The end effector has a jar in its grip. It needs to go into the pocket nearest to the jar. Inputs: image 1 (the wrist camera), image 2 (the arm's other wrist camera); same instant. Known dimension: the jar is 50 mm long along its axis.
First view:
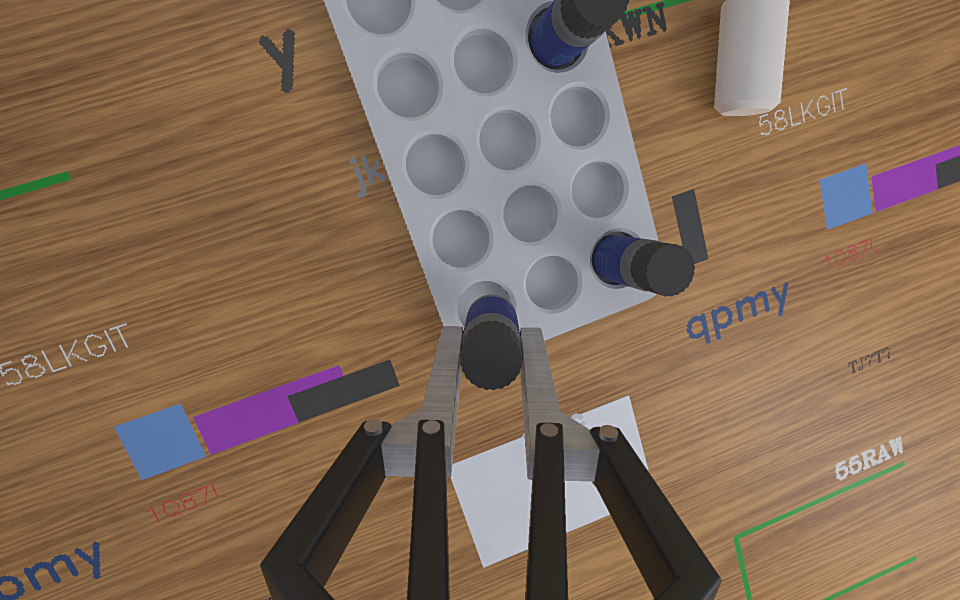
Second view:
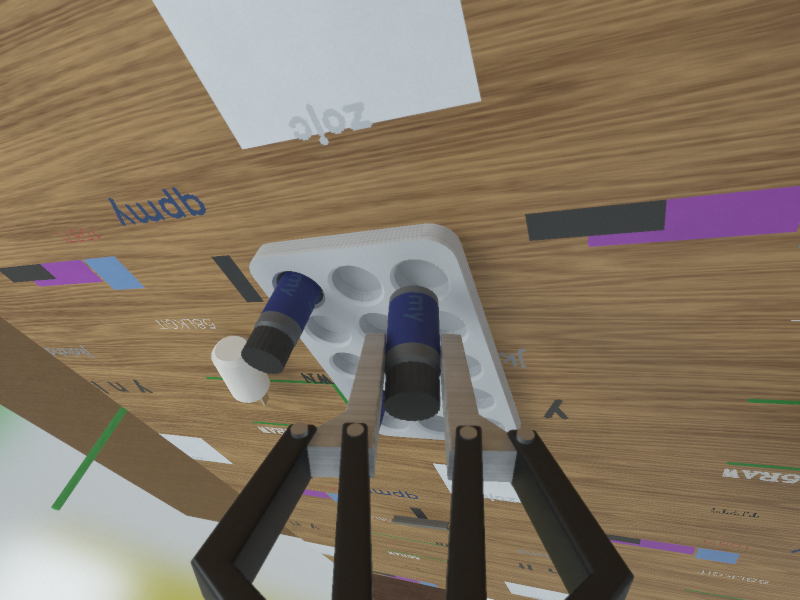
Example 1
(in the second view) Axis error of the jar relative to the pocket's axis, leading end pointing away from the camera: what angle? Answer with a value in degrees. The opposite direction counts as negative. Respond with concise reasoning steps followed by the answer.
Leading end at (413, 299)
30 mm back along its center line: (412, 359)
If it were straight, that would be at (395, 359)
The difference has a component of 3.9 px closer to the camera
At about 1.46 px/mm, that's 3.9 / 1.46 = 2.7 mm
Its rear end leans asin(2.7 / 30) = 5° that way, so its leading end points farther from the camera
Answer: 5
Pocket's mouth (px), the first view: (485, 309)
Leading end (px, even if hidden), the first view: (491, 317)
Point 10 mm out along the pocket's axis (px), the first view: (490, 314)
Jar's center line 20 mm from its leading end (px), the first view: (491, 332)
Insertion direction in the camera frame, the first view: [-0.18, -0.17, 0.97]
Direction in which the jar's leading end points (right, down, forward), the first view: [0.03, -0.22, 0.98]
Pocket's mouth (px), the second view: (420, 282)
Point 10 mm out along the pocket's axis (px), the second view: (414, 299)
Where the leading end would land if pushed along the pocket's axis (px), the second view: (419, 280)
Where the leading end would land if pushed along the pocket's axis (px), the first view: (486, 311)
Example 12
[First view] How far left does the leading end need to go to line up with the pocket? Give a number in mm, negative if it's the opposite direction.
0.3
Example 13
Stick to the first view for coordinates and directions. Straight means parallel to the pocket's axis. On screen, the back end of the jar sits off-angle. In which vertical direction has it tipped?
Down
